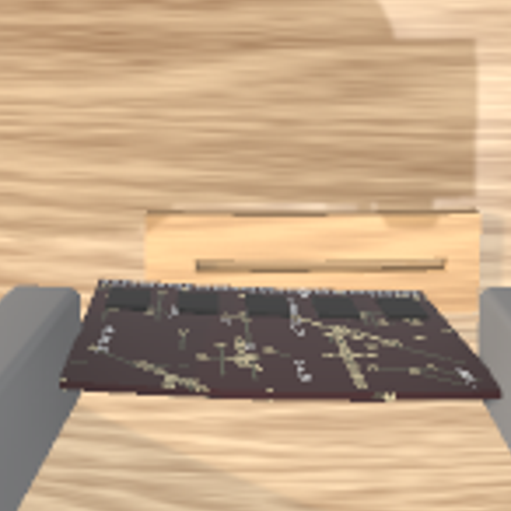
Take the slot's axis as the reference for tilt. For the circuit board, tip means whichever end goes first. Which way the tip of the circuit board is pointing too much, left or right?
It points too much to the left.
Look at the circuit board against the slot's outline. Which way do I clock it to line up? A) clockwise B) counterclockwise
B
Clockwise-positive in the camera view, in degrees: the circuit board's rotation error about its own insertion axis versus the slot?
3°
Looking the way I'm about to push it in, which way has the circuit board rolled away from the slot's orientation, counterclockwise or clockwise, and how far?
Clockwise, 3°.
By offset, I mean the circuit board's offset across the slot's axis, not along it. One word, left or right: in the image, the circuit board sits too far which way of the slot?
left
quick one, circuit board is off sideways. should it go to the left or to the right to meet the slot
to the right
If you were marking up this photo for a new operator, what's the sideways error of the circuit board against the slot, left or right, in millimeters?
Left, 16.0 mm
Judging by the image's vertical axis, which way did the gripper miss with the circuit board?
Up
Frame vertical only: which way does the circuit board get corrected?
Toward the bottom
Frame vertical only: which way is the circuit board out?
Toward the top
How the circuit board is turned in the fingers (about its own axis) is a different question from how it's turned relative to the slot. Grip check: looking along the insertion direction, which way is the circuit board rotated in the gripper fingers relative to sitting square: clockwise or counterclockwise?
Clockwise
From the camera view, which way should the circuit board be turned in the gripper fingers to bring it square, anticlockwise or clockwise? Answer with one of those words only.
anticlockwise
